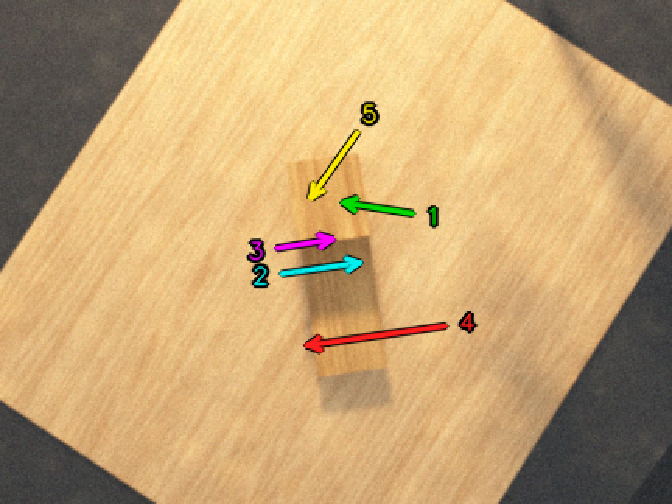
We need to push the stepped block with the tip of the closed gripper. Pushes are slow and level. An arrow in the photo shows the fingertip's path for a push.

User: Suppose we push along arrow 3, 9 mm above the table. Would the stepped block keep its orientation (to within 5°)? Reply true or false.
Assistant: true
